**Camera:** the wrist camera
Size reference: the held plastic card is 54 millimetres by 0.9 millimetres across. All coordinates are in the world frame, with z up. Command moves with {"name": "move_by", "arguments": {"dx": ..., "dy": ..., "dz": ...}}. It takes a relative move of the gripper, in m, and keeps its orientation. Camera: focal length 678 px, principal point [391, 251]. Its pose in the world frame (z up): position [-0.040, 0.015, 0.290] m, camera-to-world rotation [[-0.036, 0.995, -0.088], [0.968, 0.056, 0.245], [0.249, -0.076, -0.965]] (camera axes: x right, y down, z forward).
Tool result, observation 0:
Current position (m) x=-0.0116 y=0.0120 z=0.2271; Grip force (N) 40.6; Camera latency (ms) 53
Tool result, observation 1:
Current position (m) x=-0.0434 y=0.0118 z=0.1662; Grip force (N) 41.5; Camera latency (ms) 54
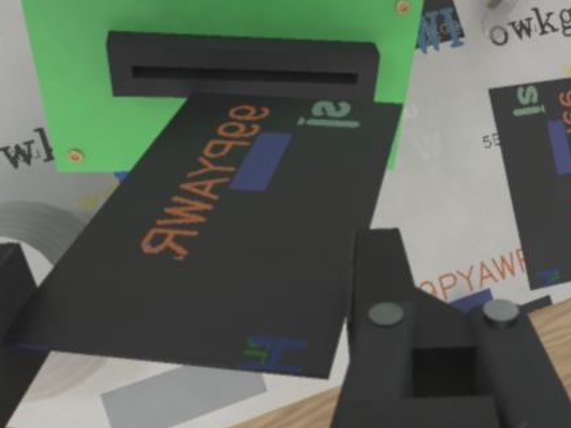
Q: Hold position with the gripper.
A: {"name": "move_by", "arguments": {"dx": 0.0000, "dy": 0.0000, "dz": 0.0000}}
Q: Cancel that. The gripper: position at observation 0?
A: x=-0.0116 y=0.0120 z=0.2271
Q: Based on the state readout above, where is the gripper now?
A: x=-0.0434 y=0.0118 z=0.1662
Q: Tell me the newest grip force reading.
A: 41.5 N
